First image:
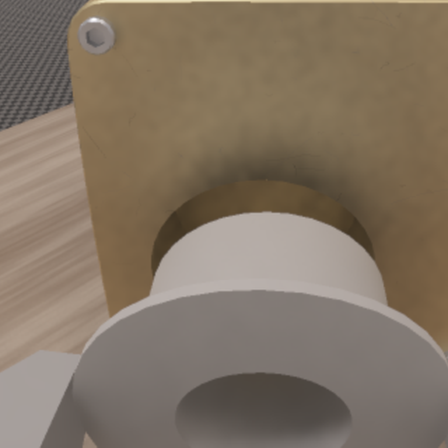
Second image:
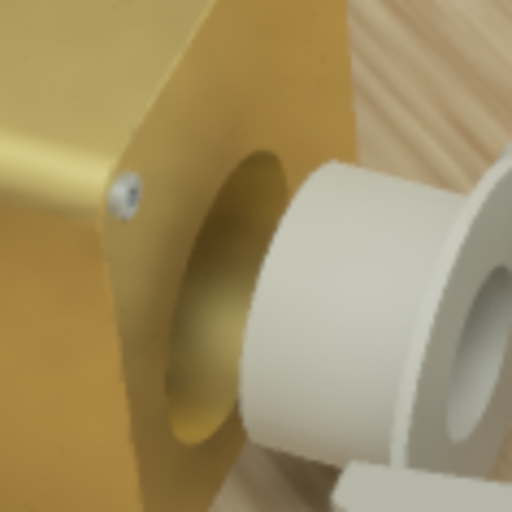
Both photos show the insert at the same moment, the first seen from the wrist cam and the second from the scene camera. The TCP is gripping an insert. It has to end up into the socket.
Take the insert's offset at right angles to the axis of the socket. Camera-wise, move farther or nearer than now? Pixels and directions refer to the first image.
Farther

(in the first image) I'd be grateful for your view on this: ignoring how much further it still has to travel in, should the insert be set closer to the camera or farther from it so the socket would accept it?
farther

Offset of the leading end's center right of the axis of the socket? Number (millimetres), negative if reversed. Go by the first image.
1.1
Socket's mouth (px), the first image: [263, 274]
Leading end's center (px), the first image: [268, 306]
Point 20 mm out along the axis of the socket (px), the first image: [260, 353]
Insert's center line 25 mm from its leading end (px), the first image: [263, 423]
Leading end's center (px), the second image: [299, 303]
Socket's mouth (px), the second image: [229, 296]
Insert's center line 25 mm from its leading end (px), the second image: [475, 351]
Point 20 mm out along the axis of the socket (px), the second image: [368, 334]
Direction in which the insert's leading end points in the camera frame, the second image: [-0.93, -0.23, 0.30]
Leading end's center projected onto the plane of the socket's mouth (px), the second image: [231, 284]
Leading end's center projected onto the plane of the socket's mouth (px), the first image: [269, 269]
